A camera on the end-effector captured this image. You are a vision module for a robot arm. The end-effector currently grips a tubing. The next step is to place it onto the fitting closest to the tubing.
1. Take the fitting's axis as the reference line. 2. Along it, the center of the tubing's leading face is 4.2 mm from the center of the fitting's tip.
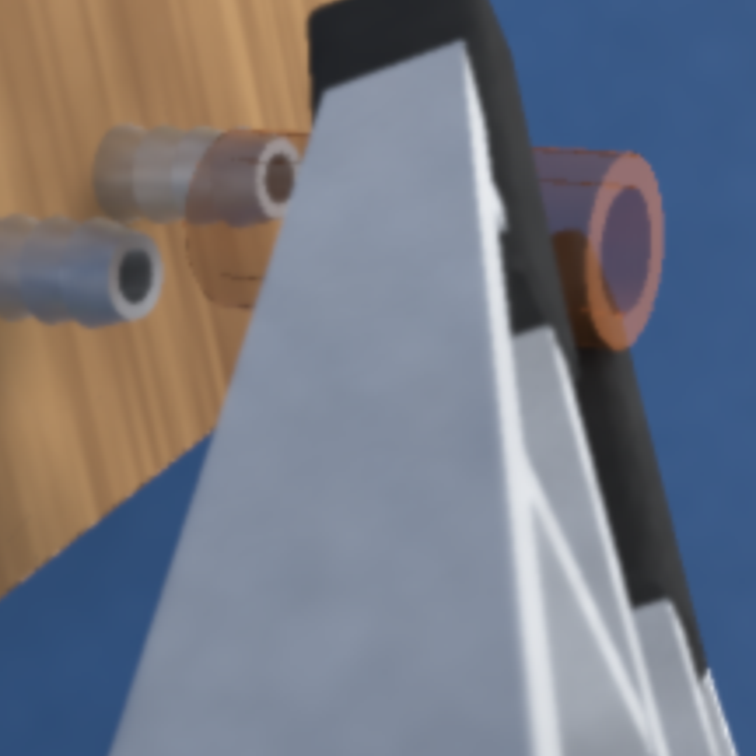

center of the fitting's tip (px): (135, 275)
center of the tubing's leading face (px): (230, 217)
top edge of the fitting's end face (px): (138, 232)
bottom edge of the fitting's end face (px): (133, 319)
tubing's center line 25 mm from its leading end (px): (618, 250)
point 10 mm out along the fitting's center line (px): (271, 285)
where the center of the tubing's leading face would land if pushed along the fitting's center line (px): (175, 214)
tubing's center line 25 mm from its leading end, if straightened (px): (604, 235)
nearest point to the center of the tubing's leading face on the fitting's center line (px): (191, 279)
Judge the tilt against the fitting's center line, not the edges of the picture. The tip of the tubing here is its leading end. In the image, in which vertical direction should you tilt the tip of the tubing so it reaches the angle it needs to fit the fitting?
Down
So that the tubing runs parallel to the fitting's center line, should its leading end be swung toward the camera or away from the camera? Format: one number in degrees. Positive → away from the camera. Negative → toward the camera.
4
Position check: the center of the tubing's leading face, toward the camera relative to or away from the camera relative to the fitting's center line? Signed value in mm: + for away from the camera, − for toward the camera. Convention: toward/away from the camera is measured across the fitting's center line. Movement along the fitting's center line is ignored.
3.5
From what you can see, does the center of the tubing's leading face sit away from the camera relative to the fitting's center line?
yes
